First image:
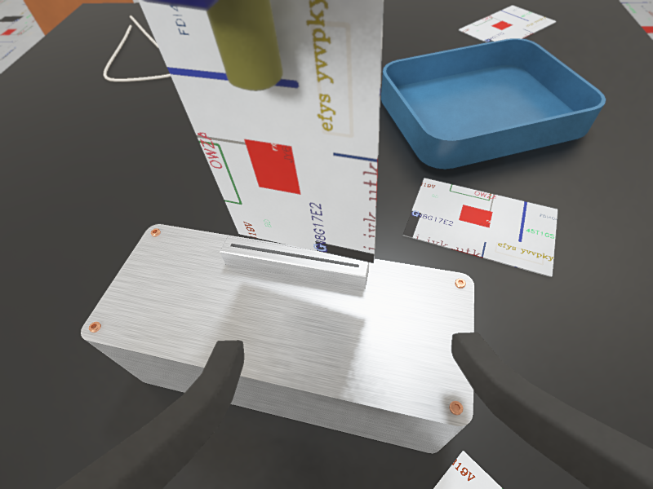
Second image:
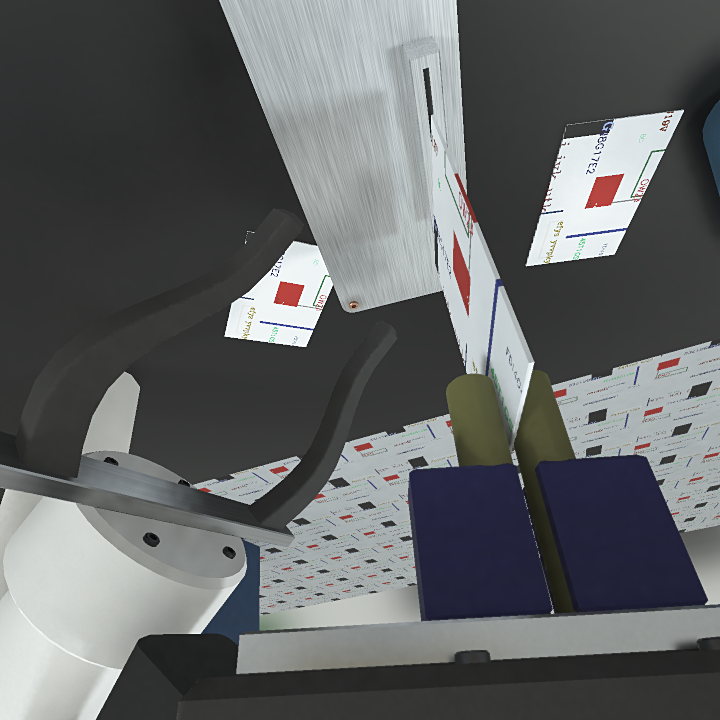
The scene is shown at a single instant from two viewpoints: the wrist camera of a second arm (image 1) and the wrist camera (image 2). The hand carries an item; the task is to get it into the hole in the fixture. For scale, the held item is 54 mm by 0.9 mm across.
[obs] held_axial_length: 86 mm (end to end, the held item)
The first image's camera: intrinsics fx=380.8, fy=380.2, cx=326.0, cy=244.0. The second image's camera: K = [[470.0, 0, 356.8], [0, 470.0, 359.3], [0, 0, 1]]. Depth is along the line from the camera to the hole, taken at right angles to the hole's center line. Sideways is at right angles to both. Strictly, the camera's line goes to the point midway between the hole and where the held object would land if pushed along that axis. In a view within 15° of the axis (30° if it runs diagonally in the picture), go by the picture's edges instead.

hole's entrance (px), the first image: x=293, y=255
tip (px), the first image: x=303, y=247
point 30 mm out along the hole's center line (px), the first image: x=282, y=204
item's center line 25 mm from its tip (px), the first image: x=293, y=201
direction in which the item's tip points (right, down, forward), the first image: [0.08, 0.59, 0.80]
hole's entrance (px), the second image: x=435, y=157
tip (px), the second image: x=434, y=199
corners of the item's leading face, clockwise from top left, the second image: x=430, y=119, x=434, y=119, x=437, y=260, x=434, y=260
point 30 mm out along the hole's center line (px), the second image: x=458, y=215
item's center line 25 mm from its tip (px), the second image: x=451, y=250
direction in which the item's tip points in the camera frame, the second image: [-0.09, -0.79, 0.61]
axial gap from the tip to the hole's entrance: 11.6 mm
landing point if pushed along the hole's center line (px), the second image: x=427, y=178
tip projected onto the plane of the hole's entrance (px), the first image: x=306, y=264
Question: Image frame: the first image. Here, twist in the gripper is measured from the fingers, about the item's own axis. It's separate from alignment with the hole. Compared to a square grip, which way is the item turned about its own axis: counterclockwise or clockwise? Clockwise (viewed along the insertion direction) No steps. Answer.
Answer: counterclockwise
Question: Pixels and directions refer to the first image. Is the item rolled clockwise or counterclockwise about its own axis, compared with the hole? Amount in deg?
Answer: 5° clockwise
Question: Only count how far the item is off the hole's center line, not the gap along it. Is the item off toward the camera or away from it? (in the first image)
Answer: toward
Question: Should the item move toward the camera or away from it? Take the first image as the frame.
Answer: away
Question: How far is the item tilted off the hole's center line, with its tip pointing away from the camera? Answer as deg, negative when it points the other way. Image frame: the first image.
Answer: 0
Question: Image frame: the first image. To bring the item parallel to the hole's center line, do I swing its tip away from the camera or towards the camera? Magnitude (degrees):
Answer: 0°
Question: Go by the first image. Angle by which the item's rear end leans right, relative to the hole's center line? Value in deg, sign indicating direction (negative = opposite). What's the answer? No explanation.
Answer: -2
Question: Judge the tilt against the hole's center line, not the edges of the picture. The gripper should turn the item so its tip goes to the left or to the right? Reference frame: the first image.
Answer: So the tip goes to the left.
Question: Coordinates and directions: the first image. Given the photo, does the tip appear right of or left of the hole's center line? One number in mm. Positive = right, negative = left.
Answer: 4.6
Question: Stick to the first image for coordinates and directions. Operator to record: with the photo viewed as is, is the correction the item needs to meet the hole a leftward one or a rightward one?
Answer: Leftward
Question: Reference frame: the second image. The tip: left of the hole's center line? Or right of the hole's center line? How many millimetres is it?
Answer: 4.8 mm left
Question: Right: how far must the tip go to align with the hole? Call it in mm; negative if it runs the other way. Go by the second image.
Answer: 4.8
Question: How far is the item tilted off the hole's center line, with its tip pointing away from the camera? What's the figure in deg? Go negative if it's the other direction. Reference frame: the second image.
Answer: 2
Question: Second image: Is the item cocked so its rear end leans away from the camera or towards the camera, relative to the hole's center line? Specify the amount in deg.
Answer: 2° towards
